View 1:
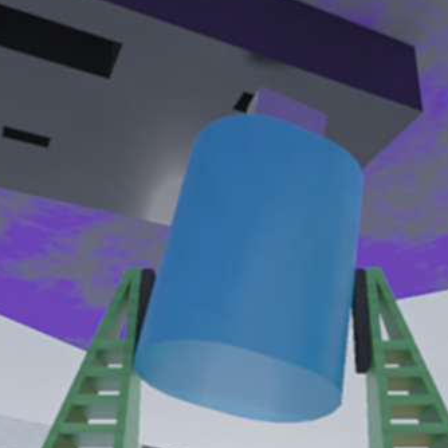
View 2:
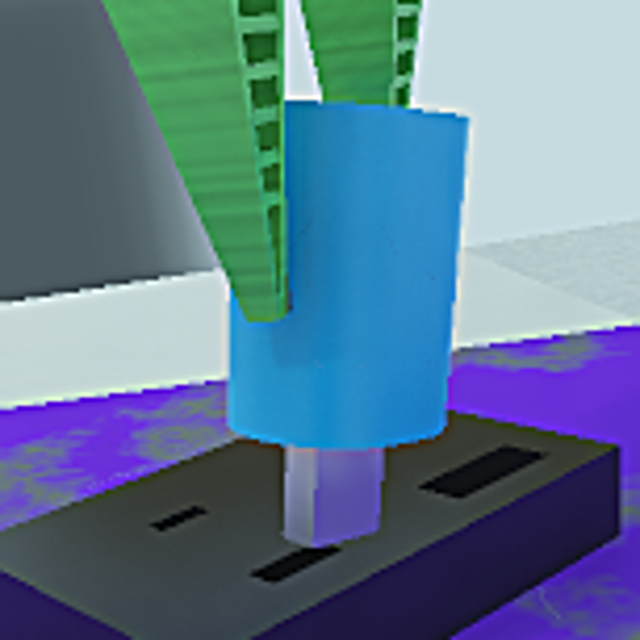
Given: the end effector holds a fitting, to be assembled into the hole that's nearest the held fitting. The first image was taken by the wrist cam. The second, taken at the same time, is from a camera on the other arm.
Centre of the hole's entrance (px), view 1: [269, 110]
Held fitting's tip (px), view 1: [287, 109]
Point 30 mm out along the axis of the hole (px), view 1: [271, 224]
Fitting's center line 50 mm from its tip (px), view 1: [250, 313]
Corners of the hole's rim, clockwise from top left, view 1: [243, 91], [306, 110], [292, 127], [231, 109]
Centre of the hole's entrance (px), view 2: [296, 561]
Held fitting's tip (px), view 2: [331, 535]
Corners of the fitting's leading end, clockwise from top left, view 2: [285, 539], [348, 523], [376, 531], [313, 549]
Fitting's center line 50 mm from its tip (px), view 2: [347, 212]
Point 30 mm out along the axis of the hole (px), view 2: [273, 391]
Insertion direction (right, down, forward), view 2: [0.10, 0.90, 0.43]
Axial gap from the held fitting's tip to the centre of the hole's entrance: 7.1 mm
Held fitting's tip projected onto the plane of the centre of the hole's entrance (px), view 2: [336, 575]
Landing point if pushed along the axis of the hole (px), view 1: [286, 83]
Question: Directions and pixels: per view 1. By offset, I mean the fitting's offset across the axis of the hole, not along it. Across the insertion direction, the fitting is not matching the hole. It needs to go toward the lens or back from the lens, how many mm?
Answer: Back from the lens, 8.6 mm.
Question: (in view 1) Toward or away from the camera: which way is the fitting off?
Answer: Toward the camera
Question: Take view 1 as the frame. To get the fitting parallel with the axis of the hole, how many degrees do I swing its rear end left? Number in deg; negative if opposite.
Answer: -9
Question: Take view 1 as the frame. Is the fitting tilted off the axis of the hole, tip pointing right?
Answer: Yes
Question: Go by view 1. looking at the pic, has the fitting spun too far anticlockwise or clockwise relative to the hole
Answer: anticlockwise
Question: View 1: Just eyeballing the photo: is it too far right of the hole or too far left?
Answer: It's too far right.
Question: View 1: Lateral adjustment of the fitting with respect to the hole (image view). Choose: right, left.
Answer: Left
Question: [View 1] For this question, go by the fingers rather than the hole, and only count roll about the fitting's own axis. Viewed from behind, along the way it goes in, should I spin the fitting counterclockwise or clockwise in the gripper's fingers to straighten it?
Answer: counterclockwise
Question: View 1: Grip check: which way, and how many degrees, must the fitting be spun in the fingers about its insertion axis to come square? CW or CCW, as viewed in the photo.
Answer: CCW 22°
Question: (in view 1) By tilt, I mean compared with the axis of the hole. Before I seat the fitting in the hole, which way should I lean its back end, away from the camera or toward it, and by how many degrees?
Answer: Away from the camera, by 6 degrees.
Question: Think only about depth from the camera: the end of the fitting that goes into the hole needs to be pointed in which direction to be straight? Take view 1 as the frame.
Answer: Toward the camera
